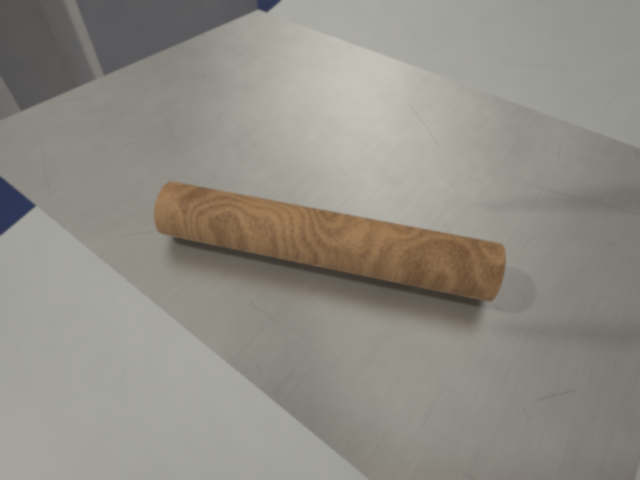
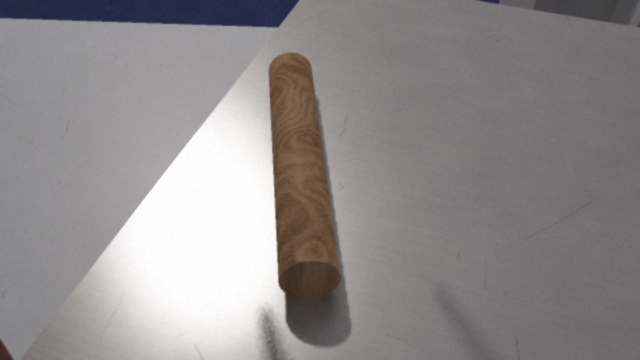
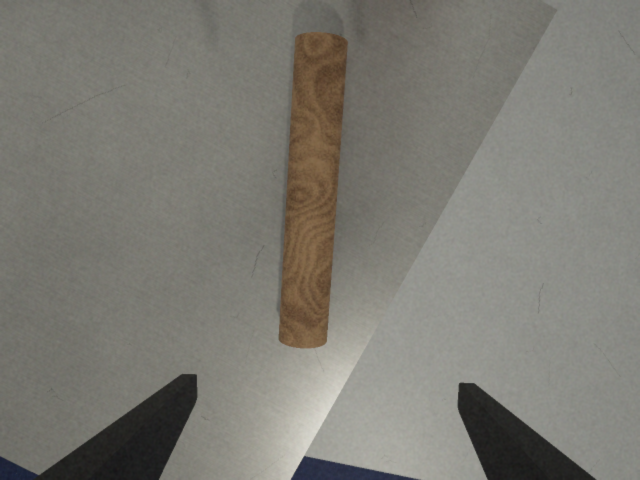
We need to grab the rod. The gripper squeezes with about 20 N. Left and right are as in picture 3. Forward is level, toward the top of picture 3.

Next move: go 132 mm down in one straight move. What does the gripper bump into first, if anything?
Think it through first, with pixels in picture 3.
Path of the gripper's tip: [326, 390] to [329, 287]
Height above the table: 164 mm to 32 mm
Nothing is in the way.
Answer: Nothing
